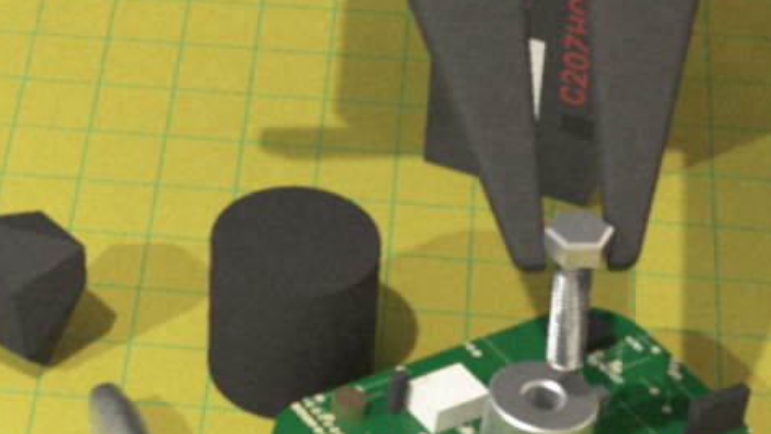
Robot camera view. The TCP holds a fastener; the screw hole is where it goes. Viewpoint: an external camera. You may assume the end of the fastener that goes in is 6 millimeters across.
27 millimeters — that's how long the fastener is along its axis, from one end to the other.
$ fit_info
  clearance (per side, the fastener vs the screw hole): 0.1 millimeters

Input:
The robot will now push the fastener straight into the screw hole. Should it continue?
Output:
No. Tilt the fastener's back end 4.3 degrees right, pivoting on its tip. Shift the fastener 2.2 mm left and 0.8 mm to the near side. Then guide it straight in.
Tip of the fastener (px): (565, 359)
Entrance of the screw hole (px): (543, 395)
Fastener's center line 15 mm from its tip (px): (573, 286)
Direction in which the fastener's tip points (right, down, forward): [0.02, 0.80, 0.60]
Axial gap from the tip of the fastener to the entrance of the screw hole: 7.6 mm
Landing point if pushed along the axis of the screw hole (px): (557, 395)
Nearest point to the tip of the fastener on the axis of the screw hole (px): (551, 359)
